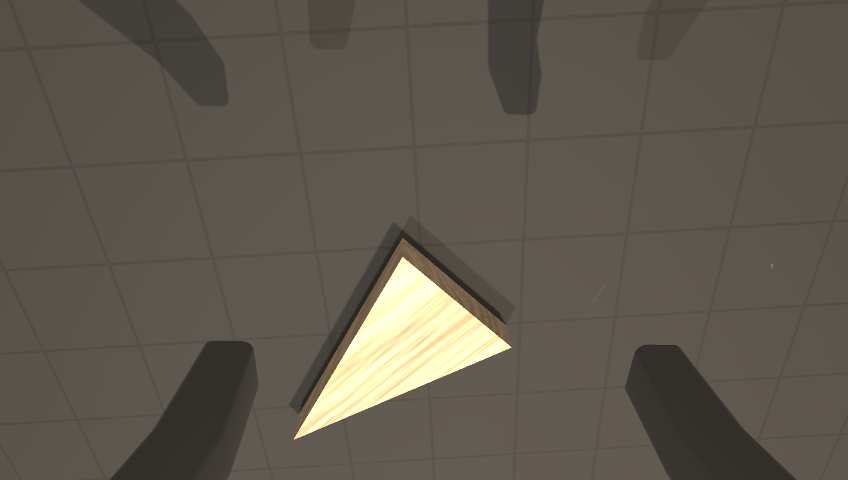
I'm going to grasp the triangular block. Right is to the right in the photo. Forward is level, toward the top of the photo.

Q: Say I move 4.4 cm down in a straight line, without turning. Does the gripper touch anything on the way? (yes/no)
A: no
